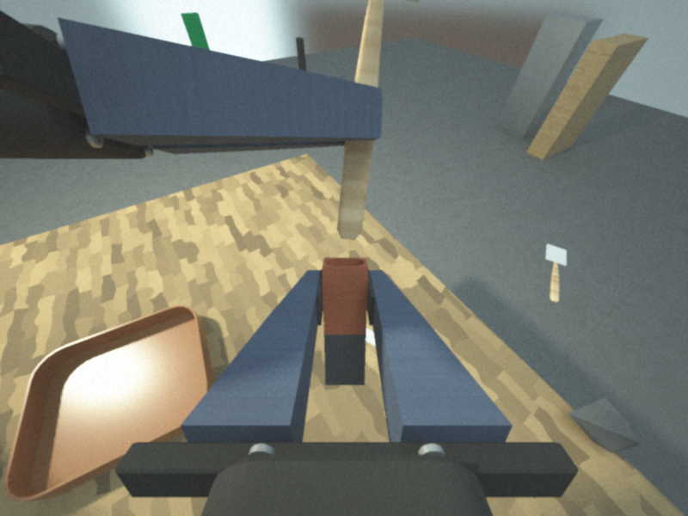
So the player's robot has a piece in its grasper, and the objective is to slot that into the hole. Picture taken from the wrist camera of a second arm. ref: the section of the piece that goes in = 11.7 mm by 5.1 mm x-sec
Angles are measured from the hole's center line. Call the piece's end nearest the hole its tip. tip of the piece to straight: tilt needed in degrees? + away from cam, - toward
-6°

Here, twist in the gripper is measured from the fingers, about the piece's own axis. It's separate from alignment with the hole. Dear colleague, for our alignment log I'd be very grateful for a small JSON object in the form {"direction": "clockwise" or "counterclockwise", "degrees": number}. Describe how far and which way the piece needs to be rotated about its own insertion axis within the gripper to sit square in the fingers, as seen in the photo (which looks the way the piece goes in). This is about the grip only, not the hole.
{"direction": "counterclockwise", "degrees": 14}

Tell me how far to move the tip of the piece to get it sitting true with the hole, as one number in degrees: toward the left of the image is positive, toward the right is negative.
-6°

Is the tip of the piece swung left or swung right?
It's swung left.
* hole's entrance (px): [345, 261]
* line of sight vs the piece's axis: 71°
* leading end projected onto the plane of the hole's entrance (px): [348, 261]
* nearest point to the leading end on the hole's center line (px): [345, 238]
